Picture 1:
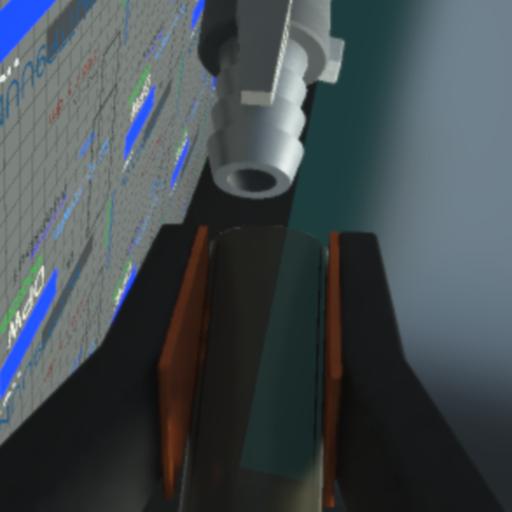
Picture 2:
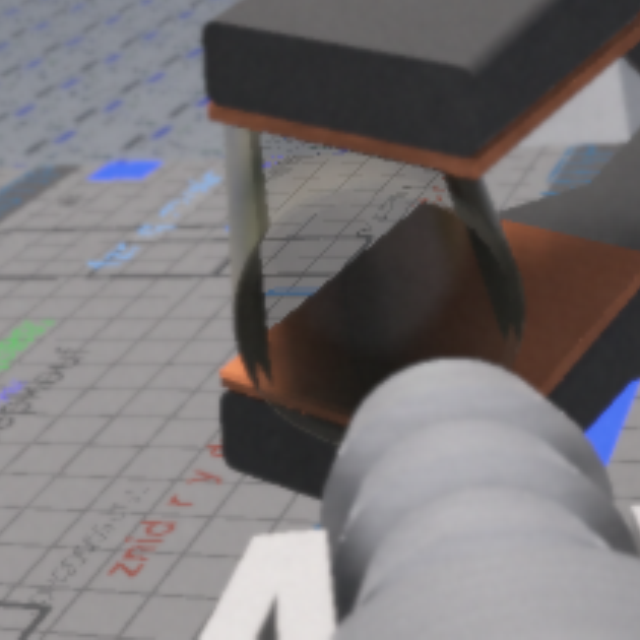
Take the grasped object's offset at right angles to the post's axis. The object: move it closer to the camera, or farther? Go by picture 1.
Closer
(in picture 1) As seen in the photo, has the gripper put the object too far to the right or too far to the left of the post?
It has put it too far to the right.
